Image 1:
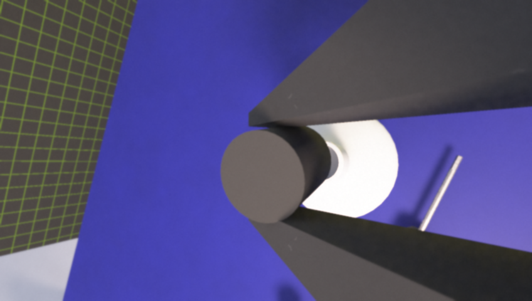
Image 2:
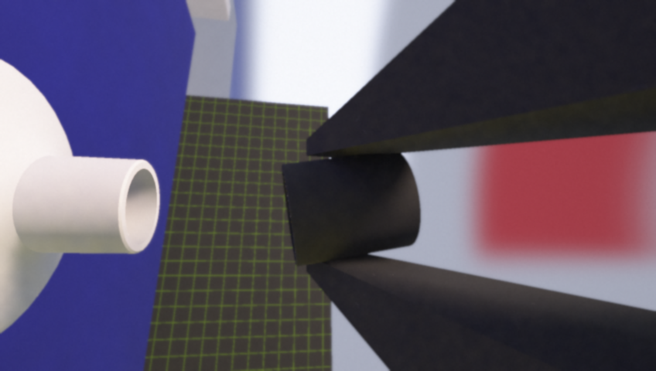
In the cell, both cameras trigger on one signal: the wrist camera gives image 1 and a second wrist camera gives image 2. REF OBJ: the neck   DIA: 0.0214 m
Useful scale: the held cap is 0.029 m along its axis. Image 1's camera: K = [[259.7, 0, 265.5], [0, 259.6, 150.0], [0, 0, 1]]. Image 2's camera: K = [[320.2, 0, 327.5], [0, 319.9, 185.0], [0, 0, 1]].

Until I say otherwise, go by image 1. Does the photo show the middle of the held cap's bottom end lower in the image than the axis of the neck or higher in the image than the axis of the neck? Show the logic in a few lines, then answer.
Leading end at x=296, y=159, neck at x=320, y=162
Gap along the axis ≈ 33.6 mm
Pushed straight on, it lands at x=320, y=160
Its miss has a component of 2.2 px toward the top of the picture
Scale that way ≈ 2.09 px/mm
Offset = 2.2 / 2.09 = 1.1 mm
Answer: higher
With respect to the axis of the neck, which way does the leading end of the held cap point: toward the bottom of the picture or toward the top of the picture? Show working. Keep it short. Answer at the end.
Leading end at x=296, y=159
20 mm back along its center line: x=273, y=170
If it were straight, that would be at x=273, y=158
The difference has a component of 12.2 px toward the bottom of the picture
At about 3.38 px/mm, that's 12.2 / 3.38 = 3.6 mm
Its rear end leans asin(3.6 / 20) = 10° that way, so its leading end points toward the top of the picture
Answer: up
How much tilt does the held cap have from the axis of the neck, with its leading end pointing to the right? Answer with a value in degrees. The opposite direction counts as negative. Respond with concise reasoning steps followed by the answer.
Leading end at x=296, y=159
20 mm back along its center line: x=273, y=170
If it were straight, that would be at x=273, y=158
The difference has a component of 0.6 px to the left
At about 3.06 px/mm, that's 0.6 / 3.06 = 0.2 mm
Its rear end leans asin(0.2 / 20) = 1° that way, so its leading end points to the right
Answer: 1
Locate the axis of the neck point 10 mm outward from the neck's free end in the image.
x=314, y=162
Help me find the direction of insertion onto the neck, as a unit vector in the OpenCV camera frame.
[0.45, 0.04, 0.89]
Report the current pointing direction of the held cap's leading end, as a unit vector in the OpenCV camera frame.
[0.45, -0.14, 0.88]
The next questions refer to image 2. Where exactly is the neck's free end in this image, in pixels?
x=143, y=206
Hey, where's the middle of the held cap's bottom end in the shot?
x=288, y=214
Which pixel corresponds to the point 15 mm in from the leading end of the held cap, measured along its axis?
x=347, y=205
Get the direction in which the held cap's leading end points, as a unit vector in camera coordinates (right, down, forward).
[-0.98, 0.14, -0.16]
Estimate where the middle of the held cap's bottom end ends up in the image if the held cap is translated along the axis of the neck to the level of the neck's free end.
x=142, y=210
